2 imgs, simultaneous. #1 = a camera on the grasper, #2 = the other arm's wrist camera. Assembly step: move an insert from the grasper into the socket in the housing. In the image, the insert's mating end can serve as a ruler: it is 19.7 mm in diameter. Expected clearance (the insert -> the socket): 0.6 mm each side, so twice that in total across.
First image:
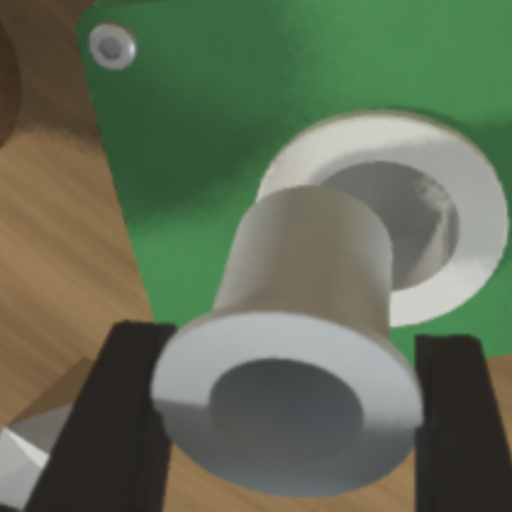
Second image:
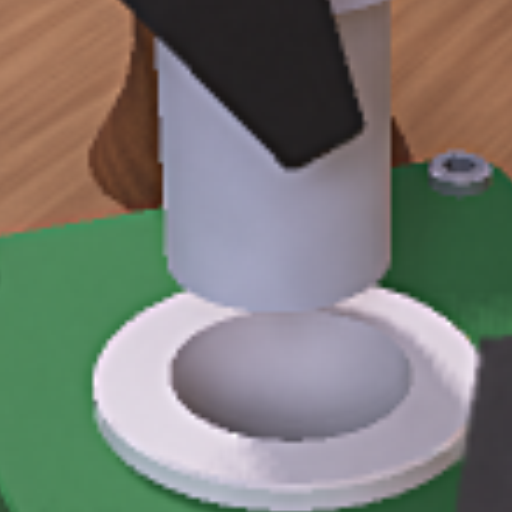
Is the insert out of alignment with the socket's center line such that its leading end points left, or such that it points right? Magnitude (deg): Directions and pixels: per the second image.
2° right
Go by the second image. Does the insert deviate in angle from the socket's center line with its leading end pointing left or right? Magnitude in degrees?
2° right
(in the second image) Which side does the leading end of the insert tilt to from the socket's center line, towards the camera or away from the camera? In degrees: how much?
0°
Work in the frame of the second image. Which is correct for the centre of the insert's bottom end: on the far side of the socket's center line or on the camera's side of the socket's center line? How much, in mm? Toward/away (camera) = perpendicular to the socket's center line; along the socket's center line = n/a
8.2 mm to the far side
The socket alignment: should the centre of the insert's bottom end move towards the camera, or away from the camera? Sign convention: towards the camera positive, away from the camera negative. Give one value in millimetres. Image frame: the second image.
8.2
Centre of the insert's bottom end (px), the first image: [313, 251]
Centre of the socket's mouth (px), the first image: [380, 229]
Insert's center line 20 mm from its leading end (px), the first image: [296, 348]
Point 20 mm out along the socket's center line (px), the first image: [376, 315]
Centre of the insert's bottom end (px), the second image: [279, 253]
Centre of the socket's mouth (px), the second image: [290, 372]
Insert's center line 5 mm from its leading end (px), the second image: [278, 203]
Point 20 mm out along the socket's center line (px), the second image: [293, 167]
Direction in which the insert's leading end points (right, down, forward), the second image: [0.00, 0.88, 0.47]
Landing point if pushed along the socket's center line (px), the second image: [278, 322]
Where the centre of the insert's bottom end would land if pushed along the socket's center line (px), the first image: [318, 223]
